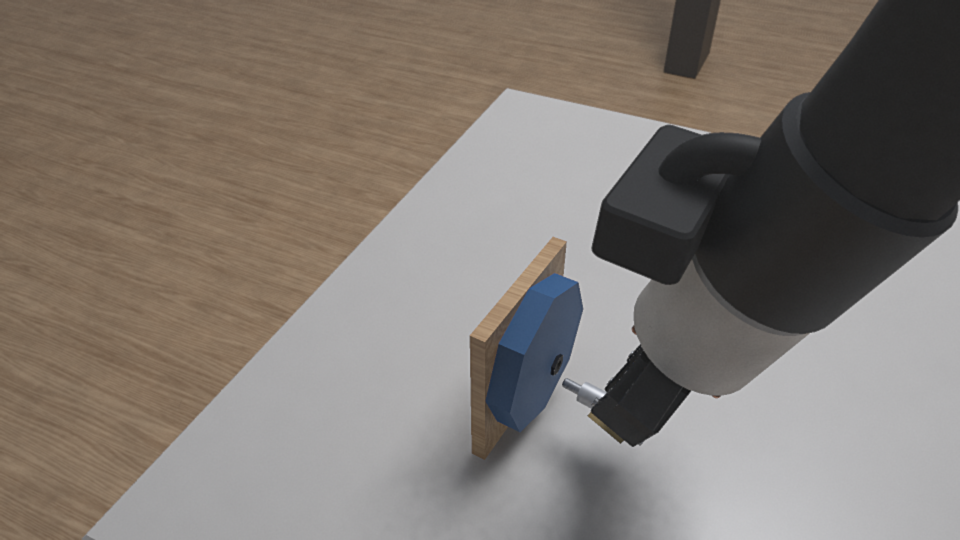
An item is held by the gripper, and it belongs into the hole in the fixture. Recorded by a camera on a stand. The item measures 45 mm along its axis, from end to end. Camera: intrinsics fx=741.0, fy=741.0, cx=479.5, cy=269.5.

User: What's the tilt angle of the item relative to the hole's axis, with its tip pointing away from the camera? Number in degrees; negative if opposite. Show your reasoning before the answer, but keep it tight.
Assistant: If it were straight, the item would be seen about 76° from end-on
It's seen about 73° from end-on
Its rear end leans 76 - 73 = 3° closer to the camera, so its tip points farther from the camera
Answer: +3

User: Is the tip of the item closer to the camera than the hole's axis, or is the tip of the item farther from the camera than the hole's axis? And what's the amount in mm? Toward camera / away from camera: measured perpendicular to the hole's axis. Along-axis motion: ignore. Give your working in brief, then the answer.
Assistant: Tip at (564, 381), hole at (558, 365)
Gap along the axis ≈ 7.7 mm
Pushed straight in, it lands at (550, 376)
Its miss has a component of 2.8 px closer to the camera
Scale that way ≈ 0.48 px/mm
Offset = 2.8 / 0.48 = 5.8 mm
Answer: 5.8 mm closer

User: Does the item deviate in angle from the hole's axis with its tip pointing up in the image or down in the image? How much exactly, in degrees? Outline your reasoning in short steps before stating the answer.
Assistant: Tip at (564, 381)
10 mm back along its center line: (580, 390)
If it were straight, that would be at (581, 389)
The difference has a component of 1.3 px down in the image
At about 1.92 px/mm, that's 1.3 / 1.92 = 0.7 mm
Its rear end leans asin(0.7 / 10) = 4° that way, so its tip points up in the image
Answer: 4° up

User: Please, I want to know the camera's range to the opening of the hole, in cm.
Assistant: 40.7 cm

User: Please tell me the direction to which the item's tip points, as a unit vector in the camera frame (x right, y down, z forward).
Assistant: [-0.81, -0.39, 0.44]

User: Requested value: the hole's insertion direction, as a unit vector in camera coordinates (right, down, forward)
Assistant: [-0.86, -0.34, 0.39]
